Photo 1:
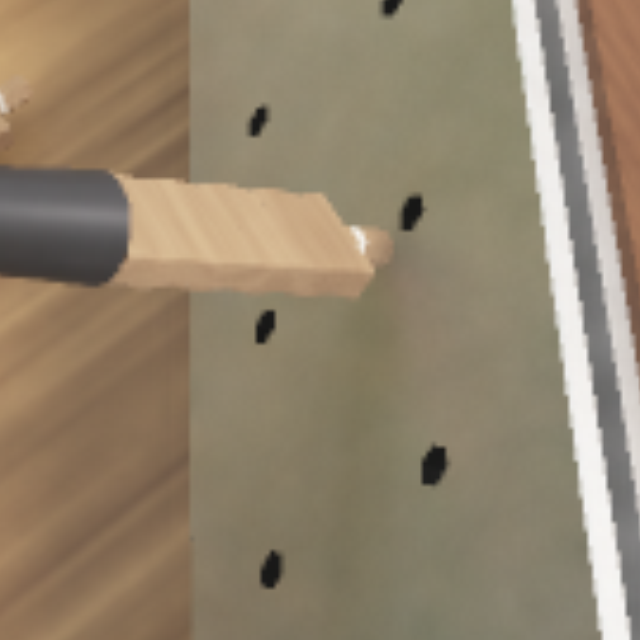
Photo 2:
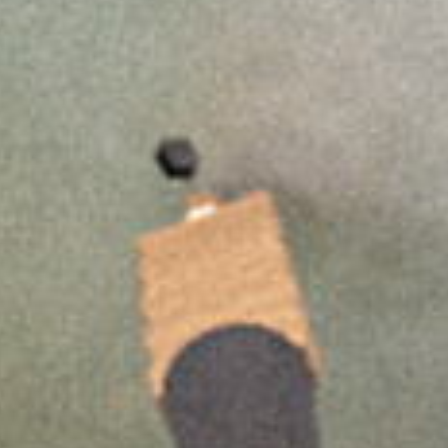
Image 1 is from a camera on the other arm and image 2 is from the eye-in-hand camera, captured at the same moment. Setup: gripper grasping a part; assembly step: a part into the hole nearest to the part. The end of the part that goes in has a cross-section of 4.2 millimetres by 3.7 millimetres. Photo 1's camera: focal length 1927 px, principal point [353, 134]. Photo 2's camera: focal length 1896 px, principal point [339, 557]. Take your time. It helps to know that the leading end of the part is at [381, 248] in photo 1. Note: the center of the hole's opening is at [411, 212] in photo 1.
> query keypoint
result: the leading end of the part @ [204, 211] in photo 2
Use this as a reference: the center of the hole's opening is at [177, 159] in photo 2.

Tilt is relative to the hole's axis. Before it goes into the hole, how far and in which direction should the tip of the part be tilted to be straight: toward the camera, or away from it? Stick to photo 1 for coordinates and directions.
13.0° toward the camera

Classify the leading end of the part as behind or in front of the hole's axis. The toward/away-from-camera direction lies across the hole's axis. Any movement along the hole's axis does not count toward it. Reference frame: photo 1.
behind

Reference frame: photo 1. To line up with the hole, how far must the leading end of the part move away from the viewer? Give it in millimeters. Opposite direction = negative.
-2

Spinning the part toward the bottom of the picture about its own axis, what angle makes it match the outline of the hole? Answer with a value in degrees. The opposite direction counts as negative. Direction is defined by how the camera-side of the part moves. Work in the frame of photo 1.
18.4

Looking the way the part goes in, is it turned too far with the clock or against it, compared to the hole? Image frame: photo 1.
Against it

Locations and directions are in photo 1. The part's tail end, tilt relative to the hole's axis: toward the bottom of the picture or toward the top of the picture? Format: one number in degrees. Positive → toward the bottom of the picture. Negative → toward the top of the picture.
11.8

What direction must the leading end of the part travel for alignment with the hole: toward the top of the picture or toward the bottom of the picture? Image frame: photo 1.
up

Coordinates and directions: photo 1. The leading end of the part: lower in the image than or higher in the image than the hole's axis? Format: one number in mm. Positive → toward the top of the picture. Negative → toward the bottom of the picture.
-5
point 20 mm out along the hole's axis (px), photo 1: [260, 152]
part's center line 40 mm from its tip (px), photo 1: [79, 226]
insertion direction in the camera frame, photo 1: [0.80, 0.33, 0.50]
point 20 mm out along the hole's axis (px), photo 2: [117, 245]
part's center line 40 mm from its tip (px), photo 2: [240, 404]
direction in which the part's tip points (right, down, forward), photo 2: [-0.13, -0.51, 0.85]
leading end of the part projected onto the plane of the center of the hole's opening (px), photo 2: [206, 208]
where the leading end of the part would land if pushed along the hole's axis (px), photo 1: [386, 250]

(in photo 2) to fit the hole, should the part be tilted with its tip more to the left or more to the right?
right

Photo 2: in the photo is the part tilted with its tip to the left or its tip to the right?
left
